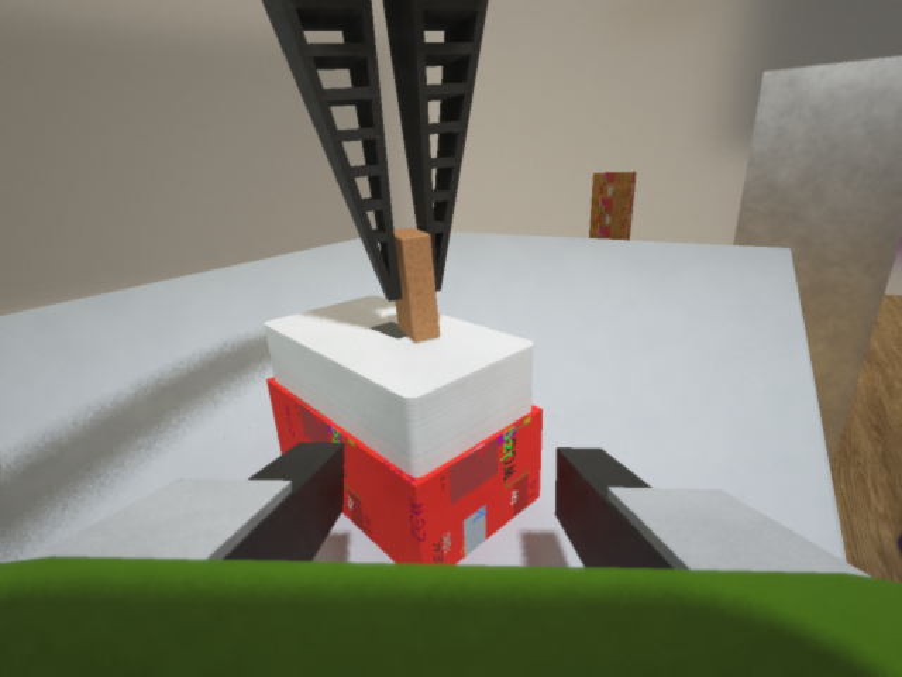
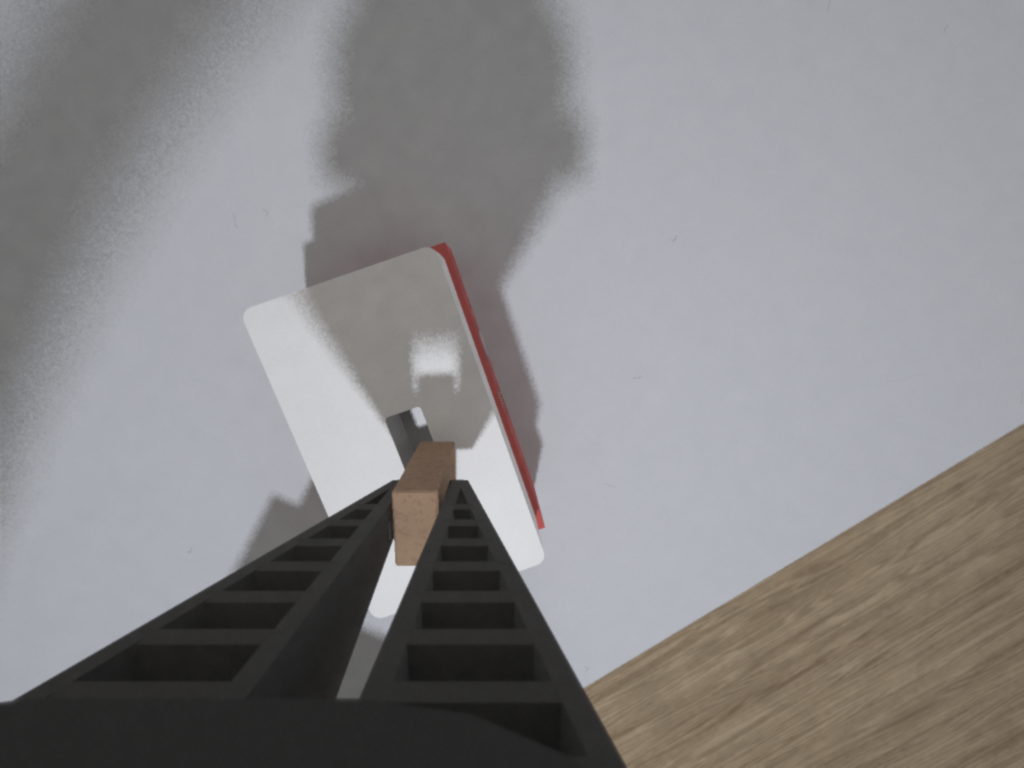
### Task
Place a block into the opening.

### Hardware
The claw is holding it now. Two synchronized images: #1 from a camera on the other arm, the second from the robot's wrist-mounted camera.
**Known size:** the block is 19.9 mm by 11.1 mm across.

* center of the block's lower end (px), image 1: [418, 332]
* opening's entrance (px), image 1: [394, 330]
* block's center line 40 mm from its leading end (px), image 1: [406, 232]
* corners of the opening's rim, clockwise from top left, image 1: [368, 328], [391, 321], [421, 331], [398, 339]
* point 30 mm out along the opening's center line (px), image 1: [388, 258]
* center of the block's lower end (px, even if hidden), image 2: [438, 471]
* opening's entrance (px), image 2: [413, 442]
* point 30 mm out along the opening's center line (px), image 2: [399, 475]
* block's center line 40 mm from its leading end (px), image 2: [416, 529]
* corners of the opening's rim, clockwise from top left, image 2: [384, 418], [420, 406], [442, 465], [407, 477]
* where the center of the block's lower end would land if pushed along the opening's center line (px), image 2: [438, 470]
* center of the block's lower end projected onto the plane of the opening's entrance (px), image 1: [419, 333]

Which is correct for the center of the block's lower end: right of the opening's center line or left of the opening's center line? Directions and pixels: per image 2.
right

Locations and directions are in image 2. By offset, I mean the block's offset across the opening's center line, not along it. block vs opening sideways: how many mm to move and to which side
10 mm, left

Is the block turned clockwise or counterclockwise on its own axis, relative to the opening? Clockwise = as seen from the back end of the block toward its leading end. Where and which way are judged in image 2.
clockwise

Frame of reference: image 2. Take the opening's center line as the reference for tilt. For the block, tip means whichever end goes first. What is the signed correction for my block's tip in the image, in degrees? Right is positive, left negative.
-3°

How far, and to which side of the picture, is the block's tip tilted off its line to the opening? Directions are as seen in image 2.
3° to the right

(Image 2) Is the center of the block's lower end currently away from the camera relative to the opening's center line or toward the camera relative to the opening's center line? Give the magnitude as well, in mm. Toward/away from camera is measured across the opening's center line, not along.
away, 7 mm

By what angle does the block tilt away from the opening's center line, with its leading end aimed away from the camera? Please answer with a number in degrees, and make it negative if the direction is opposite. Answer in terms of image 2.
-2

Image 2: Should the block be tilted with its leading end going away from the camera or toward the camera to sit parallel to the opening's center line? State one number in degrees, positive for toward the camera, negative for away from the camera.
-2

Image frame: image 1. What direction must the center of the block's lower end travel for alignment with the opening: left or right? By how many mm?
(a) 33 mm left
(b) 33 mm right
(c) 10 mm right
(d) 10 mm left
d

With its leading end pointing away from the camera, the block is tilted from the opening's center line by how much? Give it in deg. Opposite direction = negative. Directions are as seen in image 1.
2

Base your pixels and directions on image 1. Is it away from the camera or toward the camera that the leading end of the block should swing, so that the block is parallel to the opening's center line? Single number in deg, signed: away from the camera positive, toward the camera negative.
-2

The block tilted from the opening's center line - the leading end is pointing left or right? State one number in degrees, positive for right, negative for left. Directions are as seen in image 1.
3

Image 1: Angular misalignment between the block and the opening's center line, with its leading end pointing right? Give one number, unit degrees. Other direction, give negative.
3
